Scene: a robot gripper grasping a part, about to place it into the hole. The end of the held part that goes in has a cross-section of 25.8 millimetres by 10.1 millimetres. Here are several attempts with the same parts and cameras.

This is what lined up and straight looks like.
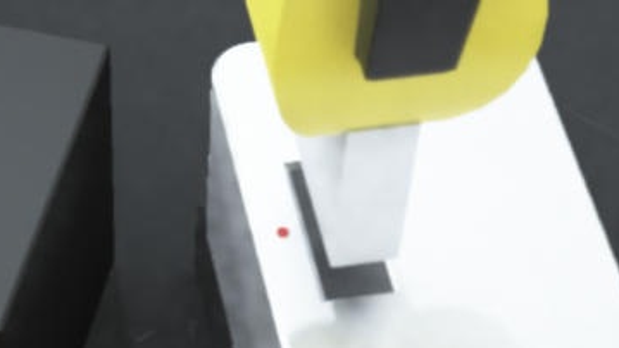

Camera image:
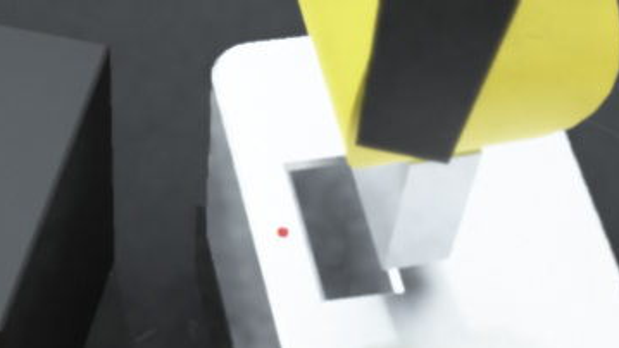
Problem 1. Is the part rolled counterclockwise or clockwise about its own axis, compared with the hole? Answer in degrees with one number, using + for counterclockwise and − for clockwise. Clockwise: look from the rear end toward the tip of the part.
3
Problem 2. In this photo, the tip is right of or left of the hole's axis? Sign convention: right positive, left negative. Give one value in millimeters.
7
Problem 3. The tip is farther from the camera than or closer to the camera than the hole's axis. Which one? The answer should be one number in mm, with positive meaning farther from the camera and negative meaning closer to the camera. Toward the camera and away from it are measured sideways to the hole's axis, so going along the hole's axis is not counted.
2
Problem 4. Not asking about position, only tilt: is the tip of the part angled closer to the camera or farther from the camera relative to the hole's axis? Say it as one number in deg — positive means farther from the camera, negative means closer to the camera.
9
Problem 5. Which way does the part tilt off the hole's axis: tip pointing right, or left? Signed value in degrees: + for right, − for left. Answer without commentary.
-3
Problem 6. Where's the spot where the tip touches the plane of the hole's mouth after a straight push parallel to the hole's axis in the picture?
(388, 219)
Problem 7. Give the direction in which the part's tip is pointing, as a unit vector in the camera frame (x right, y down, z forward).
[-0.04, 0.41, 0.91]
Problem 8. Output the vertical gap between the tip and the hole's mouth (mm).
5 mm

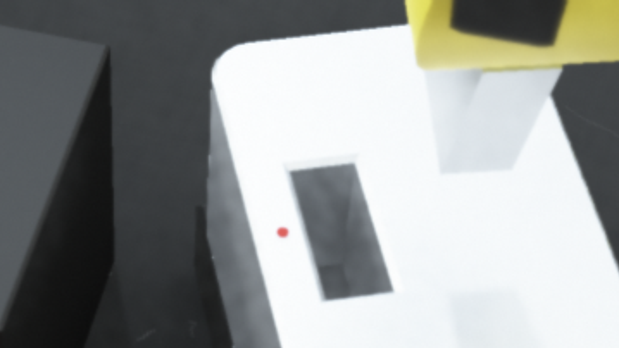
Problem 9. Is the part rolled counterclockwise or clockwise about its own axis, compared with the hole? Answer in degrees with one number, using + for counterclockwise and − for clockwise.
-4
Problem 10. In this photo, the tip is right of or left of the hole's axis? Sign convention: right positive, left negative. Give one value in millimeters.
14
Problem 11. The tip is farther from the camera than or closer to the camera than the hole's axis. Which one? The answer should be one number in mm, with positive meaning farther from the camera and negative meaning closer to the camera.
4
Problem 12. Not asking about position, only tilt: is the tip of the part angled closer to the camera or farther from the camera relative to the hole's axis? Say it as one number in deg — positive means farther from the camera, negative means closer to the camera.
14
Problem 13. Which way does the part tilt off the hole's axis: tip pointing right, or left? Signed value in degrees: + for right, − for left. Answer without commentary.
-6
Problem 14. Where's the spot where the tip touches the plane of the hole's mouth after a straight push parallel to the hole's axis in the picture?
(437, 219)
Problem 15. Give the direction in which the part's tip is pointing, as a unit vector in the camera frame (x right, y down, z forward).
[-0.07, 0.31, 0.95]
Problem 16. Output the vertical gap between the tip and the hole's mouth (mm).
26 mm

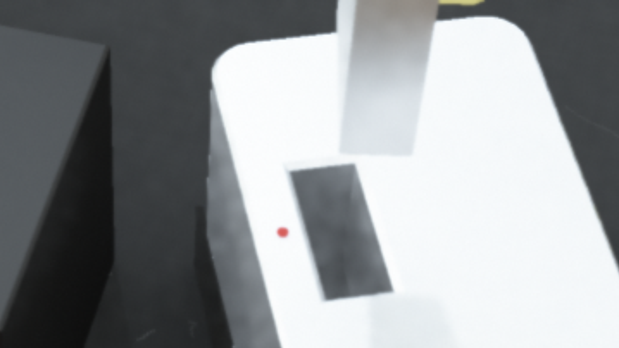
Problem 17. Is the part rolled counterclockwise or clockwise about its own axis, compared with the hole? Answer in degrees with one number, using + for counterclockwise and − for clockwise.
-12
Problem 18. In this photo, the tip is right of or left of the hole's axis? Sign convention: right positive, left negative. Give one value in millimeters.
2
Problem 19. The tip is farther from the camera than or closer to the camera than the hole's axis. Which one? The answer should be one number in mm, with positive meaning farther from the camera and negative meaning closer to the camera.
0
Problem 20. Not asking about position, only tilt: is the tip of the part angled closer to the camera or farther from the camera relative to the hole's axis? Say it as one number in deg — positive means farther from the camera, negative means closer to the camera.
0
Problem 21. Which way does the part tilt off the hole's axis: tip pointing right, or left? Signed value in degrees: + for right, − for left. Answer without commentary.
0
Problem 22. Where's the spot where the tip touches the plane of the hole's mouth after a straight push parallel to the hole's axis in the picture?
(354, 228)
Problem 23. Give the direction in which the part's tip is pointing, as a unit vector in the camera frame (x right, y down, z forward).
[-0.02, 0.55, 0.84]
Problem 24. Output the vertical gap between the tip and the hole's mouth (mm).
29 mm
